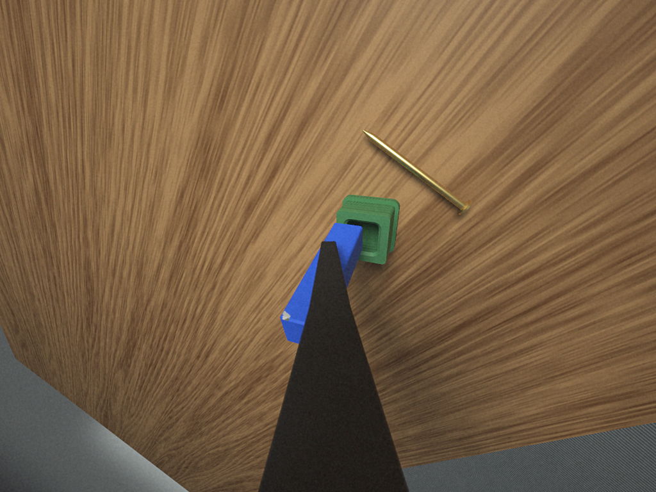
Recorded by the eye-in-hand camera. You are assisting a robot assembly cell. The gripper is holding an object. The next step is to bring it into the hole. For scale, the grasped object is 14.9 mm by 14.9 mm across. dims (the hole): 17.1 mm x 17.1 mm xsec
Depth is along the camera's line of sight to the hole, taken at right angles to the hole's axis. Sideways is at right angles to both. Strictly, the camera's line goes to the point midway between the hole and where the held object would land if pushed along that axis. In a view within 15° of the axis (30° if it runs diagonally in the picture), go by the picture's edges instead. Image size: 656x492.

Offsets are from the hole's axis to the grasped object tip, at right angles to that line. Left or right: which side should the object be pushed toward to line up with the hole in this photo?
right
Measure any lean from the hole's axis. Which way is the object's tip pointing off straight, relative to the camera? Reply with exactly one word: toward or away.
toward
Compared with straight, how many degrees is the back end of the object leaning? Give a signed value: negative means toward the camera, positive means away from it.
+9°
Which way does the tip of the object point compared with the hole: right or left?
Left
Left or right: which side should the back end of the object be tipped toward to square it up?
Left
